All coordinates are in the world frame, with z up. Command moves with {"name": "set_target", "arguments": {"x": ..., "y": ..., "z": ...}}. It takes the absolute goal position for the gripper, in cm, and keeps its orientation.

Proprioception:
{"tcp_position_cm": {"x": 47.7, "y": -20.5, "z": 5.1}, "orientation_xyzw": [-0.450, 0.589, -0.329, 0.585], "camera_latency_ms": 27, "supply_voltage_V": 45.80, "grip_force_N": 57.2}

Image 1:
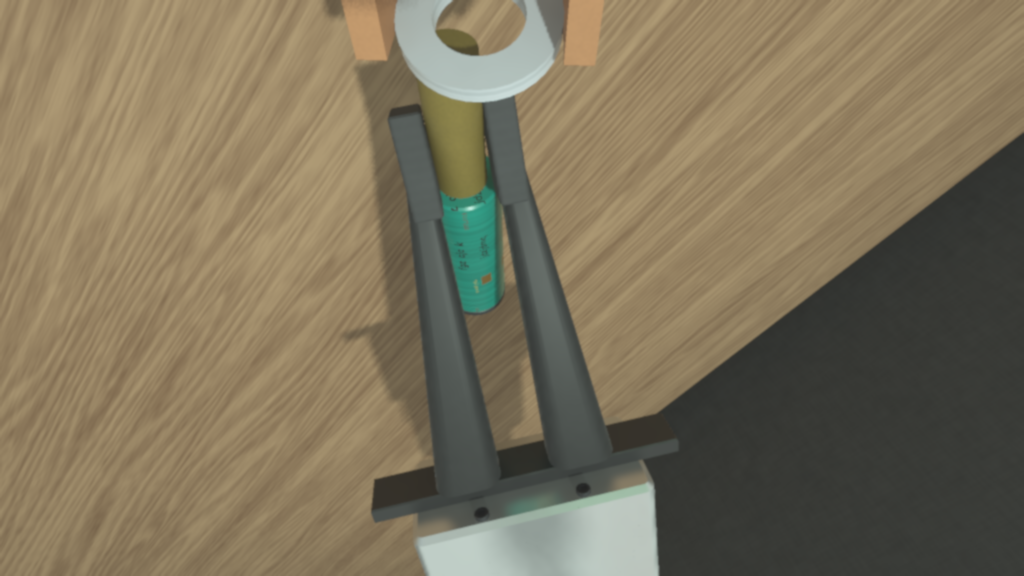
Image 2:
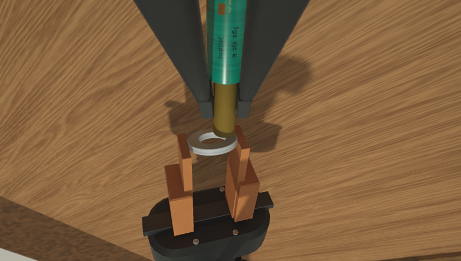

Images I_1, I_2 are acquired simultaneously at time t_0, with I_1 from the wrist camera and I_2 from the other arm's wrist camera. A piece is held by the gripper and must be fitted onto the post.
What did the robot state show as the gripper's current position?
{"x": 47.7, "y": -20.5, "z": 5.1}
